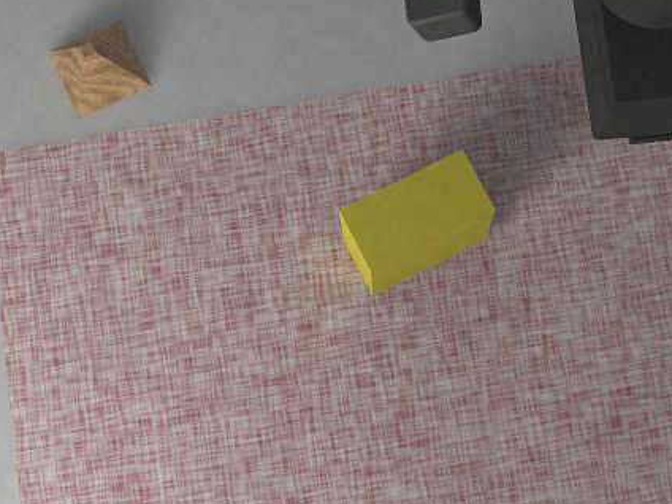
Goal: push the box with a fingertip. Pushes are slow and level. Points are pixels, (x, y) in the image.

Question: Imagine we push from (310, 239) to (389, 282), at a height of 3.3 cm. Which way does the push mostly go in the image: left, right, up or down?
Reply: right

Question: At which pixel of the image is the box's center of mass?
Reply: (415, 225)

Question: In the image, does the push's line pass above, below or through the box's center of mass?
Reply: Below it

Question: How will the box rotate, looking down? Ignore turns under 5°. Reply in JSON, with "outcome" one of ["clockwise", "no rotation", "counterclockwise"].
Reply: {"outcome": "counterclockwise"}
